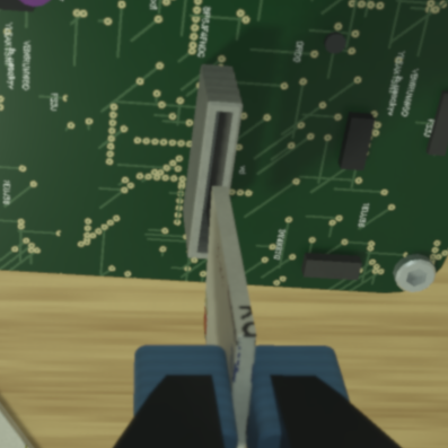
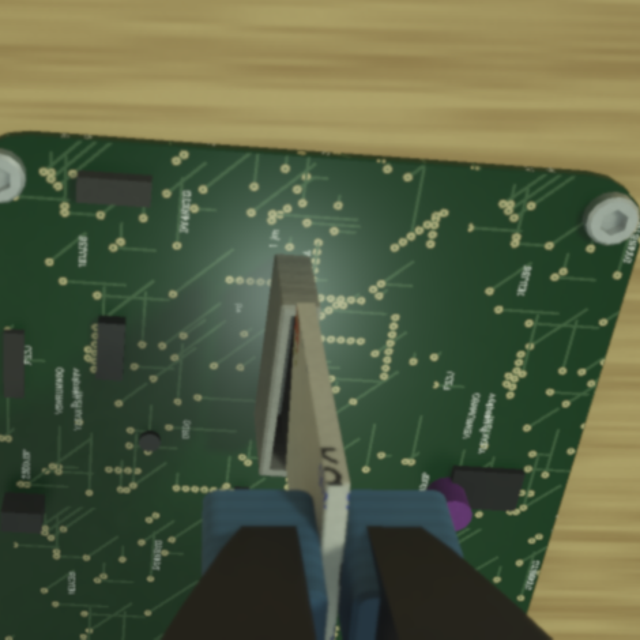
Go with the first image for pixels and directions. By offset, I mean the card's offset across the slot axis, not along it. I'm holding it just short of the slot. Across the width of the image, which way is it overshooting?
To the left.

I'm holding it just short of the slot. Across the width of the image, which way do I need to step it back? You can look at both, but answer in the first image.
To the right.

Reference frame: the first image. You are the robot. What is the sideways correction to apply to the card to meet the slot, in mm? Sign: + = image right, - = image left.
+1.6 mm

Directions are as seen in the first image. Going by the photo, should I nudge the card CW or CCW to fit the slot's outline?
Nudge it 4° CW.

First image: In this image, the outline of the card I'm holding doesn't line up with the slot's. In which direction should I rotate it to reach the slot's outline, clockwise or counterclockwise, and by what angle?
Clockwise, 4°.

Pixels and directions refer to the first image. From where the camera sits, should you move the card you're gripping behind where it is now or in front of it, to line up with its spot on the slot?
In front

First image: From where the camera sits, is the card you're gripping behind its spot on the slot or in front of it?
Behind
